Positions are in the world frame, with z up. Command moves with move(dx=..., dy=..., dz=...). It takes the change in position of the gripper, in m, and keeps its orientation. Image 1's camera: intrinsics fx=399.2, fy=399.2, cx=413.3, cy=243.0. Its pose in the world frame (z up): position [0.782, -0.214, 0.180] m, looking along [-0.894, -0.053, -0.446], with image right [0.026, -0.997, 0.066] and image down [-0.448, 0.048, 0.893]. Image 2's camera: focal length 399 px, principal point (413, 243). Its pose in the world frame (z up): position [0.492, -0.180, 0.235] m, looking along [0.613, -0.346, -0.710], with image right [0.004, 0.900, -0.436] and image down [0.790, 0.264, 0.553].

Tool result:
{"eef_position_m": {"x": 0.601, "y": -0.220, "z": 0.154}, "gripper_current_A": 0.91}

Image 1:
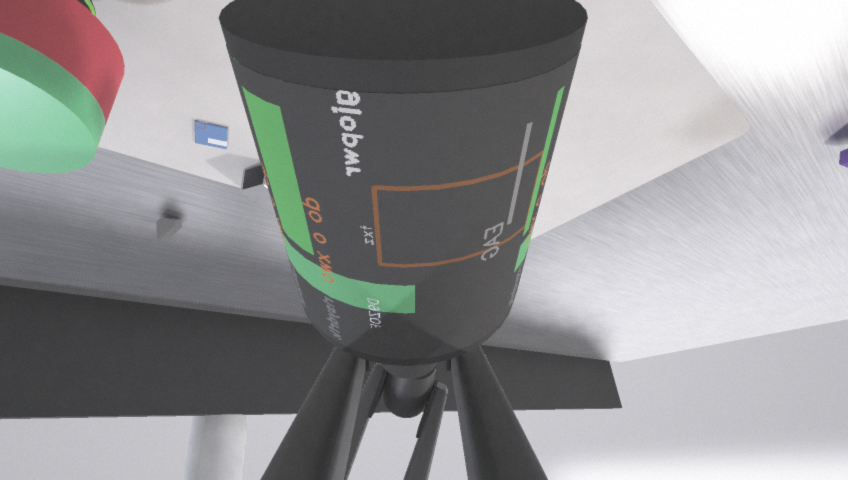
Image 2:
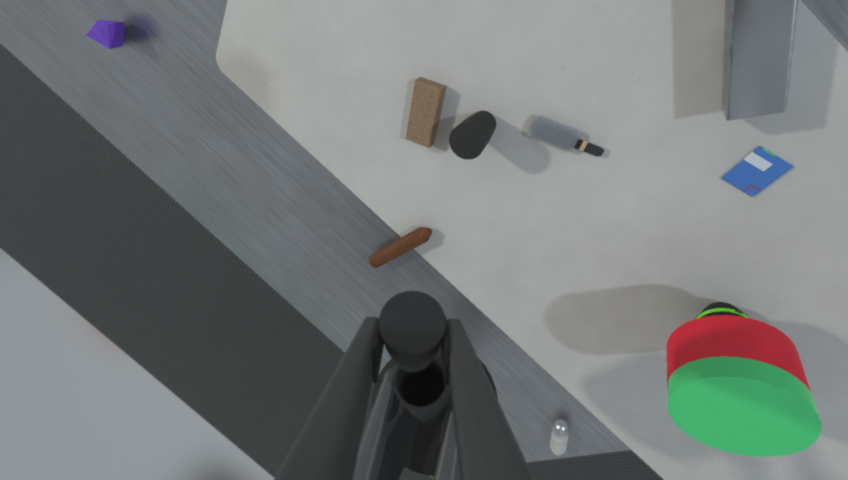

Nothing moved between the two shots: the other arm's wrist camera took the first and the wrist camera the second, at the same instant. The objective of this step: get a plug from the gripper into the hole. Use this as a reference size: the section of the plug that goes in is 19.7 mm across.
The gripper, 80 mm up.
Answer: move(dx=0.000, dy=0.000, dz=0.080)
